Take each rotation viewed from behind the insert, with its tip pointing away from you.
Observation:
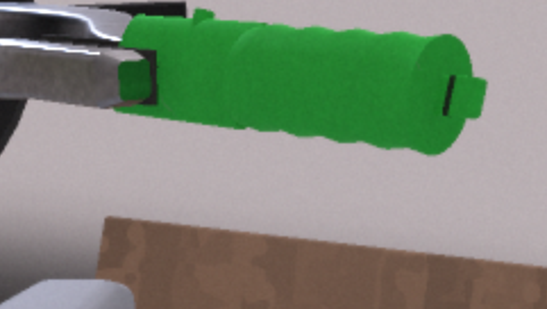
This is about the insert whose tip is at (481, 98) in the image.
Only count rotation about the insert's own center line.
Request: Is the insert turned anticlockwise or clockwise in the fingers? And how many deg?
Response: anticlockwise, 18°
